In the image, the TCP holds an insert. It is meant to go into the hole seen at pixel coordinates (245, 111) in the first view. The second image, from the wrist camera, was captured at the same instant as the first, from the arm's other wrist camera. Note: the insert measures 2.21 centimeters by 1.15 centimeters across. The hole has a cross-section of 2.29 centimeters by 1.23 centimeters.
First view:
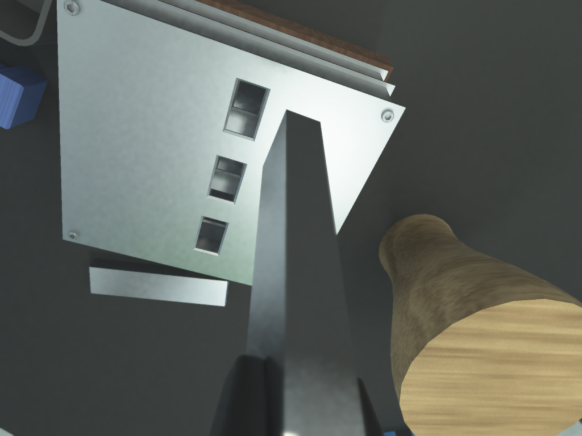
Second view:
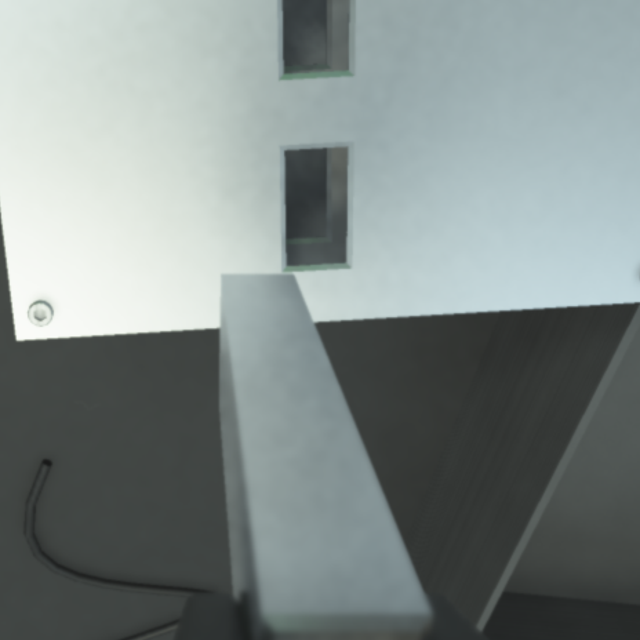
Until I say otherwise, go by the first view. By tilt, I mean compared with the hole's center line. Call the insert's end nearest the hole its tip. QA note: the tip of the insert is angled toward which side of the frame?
Left

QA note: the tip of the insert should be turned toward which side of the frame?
Right

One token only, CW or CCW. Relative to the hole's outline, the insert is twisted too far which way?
CW

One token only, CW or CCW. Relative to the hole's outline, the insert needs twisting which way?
CCW

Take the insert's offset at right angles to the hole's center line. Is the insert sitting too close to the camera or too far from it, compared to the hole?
Too close

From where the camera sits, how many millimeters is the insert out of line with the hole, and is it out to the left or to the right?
18.0 mm, to the right

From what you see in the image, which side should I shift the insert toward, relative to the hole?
The left

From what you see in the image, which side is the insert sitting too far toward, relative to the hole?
The right
